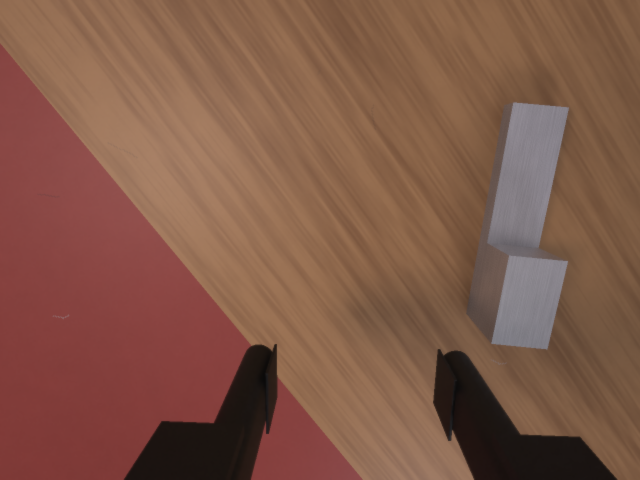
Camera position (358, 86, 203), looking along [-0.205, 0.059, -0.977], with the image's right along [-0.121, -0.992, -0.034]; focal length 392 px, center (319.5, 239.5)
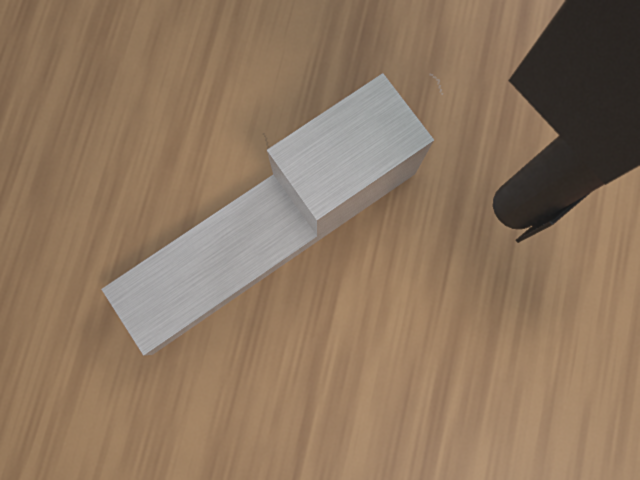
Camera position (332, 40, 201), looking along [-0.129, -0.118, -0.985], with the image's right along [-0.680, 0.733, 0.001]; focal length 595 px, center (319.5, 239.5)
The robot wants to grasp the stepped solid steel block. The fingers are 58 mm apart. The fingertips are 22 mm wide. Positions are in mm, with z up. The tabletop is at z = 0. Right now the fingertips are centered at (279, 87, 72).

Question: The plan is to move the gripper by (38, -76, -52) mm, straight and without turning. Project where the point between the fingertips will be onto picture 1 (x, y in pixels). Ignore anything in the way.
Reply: (503, 224)

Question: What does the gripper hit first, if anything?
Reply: The stepped solid steel block
